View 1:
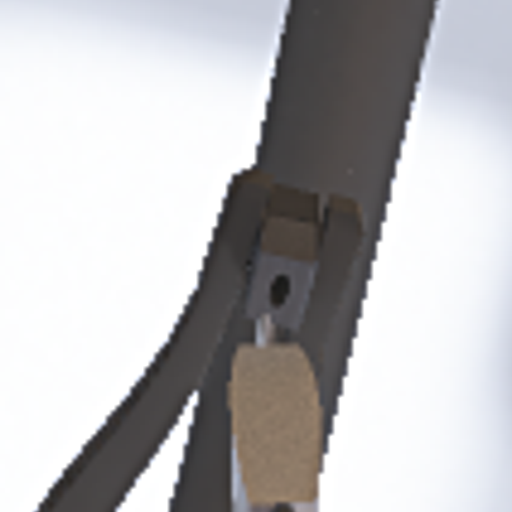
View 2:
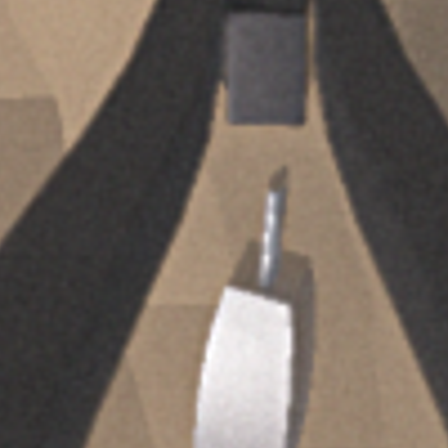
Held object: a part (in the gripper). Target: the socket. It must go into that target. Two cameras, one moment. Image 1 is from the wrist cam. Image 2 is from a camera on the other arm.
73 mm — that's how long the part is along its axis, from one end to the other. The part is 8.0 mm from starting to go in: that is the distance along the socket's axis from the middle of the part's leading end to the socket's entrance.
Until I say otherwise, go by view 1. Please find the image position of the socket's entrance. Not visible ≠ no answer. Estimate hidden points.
x=279, y=290
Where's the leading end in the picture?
x=265, y=328
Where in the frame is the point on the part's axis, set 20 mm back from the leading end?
x=272, y=416
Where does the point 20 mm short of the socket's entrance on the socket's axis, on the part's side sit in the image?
x=273, y=365
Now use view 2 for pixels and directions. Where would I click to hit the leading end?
x=279, y=179
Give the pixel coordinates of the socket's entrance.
x=268, y=94
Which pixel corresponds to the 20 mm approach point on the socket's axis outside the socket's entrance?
x=268, y=269
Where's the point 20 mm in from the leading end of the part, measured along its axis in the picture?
x=261, y=348
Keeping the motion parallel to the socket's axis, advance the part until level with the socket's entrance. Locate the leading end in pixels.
x=279, y=106
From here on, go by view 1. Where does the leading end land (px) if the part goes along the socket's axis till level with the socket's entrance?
x=267, y=300
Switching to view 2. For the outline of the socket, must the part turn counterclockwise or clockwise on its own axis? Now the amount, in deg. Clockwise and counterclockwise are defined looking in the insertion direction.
Hard to tell from this view: probably between 48.0° clockwise and 11.0° clockwise. A closer look or another angle would help.
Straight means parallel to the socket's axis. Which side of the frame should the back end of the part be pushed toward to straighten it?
Right
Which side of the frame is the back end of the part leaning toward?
Left
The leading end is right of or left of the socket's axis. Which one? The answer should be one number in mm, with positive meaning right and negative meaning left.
+0.9
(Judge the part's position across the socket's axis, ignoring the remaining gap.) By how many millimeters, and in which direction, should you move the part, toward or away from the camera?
1.6 mm away from the camera
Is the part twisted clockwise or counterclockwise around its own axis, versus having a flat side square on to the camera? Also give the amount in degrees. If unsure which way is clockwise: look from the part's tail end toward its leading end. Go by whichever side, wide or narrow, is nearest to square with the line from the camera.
Unclear from this view: somewhere between 20.0° clockwise and 18.0° counterclockwise. A closer look or another angle would help.
